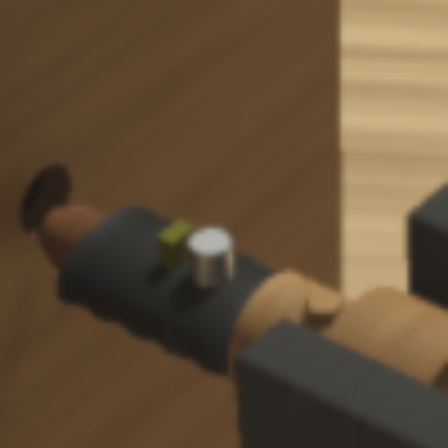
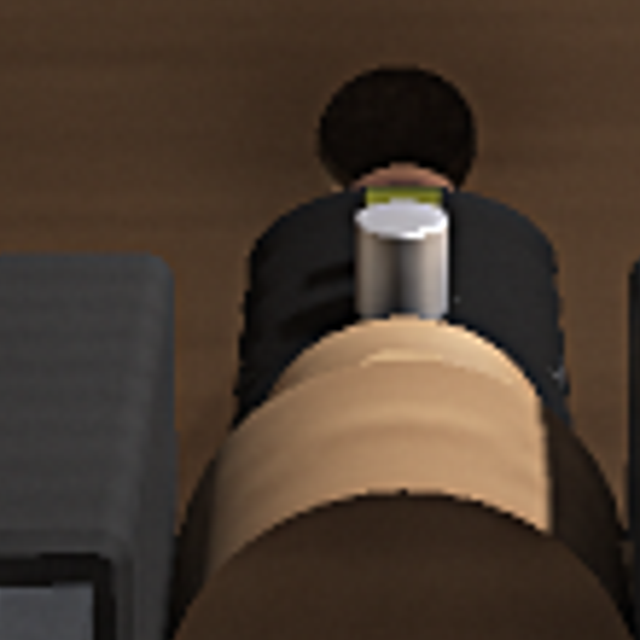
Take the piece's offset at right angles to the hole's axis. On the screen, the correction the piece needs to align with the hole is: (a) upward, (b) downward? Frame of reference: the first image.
(a) upward

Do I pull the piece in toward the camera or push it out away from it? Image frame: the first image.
Pull it in toward the camera, 2 mm.

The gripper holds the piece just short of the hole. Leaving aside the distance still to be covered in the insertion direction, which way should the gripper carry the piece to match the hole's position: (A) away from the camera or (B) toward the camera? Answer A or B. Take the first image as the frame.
B

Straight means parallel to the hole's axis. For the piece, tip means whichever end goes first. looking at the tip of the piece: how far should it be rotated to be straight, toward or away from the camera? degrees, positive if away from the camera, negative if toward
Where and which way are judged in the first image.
-2°
